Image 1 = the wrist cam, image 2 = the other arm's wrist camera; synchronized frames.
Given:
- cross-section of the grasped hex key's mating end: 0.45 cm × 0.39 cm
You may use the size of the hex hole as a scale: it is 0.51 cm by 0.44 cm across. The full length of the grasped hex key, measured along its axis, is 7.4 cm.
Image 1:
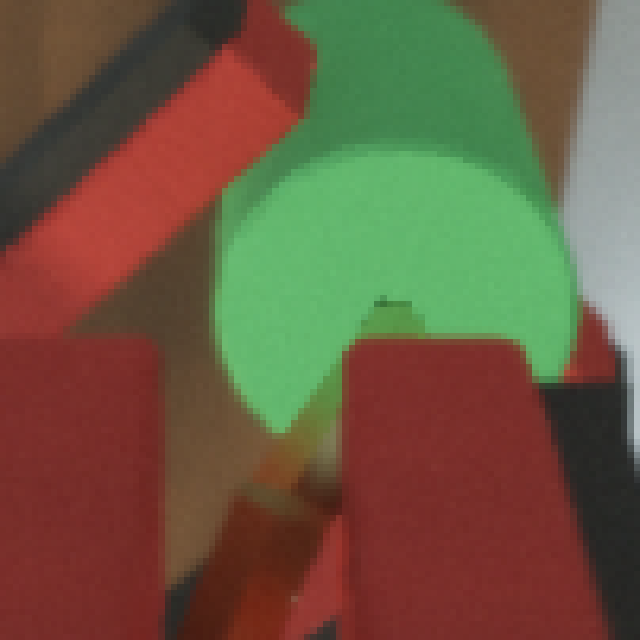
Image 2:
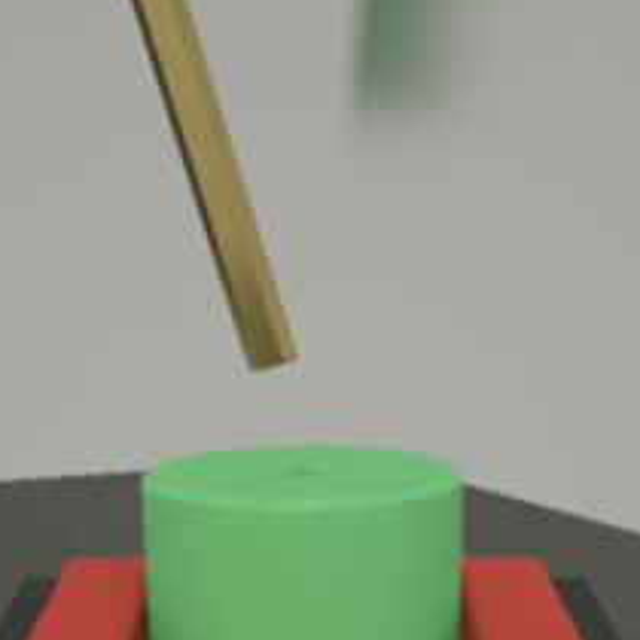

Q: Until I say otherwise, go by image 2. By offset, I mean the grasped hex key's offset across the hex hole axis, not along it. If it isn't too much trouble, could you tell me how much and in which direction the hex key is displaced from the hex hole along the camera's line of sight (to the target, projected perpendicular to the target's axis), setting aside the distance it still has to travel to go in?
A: 2.3 mm away from the camera
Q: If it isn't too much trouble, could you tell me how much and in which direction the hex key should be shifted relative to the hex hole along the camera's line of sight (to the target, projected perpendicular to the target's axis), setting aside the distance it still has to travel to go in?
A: 2.3 mm toward the camera
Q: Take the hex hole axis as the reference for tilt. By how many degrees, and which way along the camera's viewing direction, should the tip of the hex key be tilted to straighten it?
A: 6.5° away from the camera
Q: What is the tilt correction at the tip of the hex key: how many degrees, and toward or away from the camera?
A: 6.5° away from the camera
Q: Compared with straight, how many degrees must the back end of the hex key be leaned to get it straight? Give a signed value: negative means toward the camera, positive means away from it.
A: -6.5°
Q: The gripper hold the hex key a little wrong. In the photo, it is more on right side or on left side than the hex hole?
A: Left side
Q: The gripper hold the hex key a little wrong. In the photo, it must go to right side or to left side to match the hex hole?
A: Right side
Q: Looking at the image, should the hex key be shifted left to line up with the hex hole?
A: No
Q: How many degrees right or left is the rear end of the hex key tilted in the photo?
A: 16.7° left.
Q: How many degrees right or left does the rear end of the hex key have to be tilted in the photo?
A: 16.7° right.
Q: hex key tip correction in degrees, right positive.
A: -16.7
